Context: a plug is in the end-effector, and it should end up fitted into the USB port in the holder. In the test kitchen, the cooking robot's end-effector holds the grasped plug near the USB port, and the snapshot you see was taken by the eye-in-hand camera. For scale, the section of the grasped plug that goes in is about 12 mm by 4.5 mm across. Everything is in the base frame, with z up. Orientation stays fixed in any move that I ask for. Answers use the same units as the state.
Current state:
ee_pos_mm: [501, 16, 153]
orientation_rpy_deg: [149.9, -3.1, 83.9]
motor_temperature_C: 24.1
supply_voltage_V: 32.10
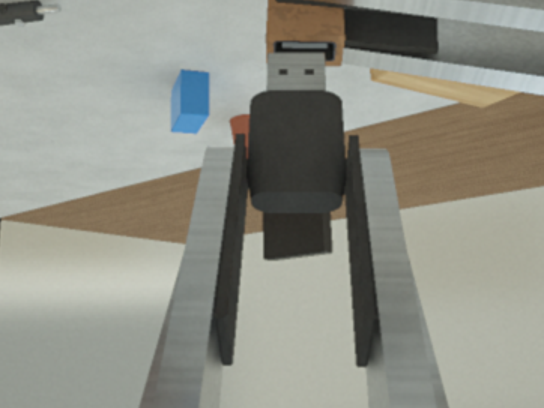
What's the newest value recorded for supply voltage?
32.10 V
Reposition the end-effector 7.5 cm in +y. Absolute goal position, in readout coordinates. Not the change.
[501, 91, 153]
